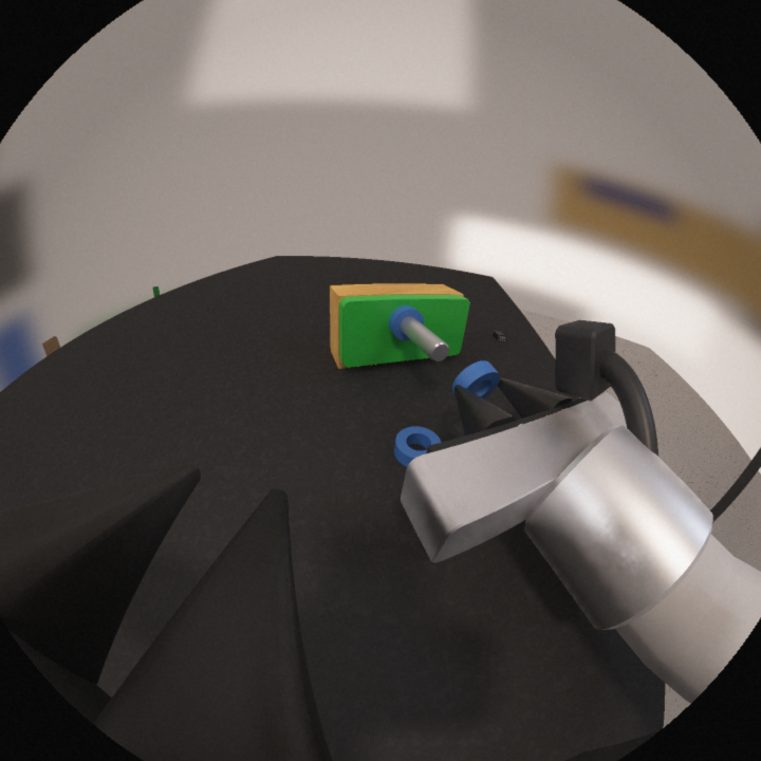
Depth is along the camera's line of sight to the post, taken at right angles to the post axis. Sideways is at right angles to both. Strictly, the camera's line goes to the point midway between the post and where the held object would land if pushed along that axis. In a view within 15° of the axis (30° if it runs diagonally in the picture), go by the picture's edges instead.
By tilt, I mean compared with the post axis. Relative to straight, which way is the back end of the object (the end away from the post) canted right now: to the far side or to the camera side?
Far side
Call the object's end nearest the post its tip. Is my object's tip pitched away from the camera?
No.
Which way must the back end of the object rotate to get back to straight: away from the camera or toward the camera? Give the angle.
Toward the camera, 11°
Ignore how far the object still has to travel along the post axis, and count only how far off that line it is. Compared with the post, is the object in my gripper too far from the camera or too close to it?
It's too far from the camera.
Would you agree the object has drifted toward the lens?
No
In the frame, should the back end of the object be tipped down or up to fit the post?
up
